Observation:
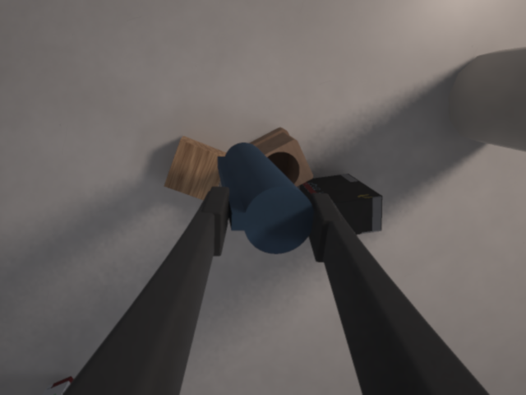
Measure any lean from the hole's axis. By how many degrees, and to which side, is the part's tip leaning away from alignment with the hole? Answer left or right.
3 degrees, left
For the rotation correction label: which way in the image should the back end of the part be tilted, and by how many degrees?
Left, 3°
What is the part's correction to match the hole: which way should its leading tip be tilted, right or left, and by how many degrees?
Right, 3 degrees
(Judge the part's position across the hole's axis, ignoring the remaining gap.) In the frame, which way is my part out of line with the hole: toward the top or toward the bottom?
top
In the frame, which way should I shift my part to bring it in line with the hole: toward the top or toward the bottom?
bottom
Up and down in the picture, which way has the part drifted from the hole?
Up
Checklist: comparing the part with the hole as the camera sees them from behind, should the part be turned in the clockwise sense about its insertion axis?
No
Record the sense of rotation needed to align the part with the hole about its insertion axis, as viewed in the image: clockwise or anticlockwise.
anticlockwise
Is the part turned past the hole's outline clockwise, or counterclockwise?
clockwise
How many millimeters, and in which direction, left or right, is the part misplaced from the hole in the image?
26.3 mm, left
